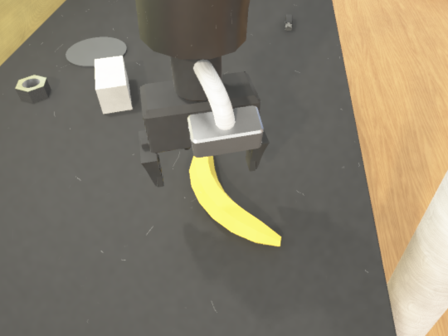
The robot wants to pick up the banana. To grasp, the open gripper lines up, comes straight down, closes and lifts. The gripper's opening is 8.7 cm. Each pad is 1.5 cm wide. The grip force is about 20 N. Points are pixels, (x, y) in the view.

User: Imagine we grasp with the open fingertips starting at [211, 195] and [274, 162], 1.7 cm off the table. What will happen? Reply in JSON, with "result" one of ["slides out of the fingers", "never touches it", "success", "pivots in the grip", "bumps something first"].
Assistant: {"result": "bumps something first"}
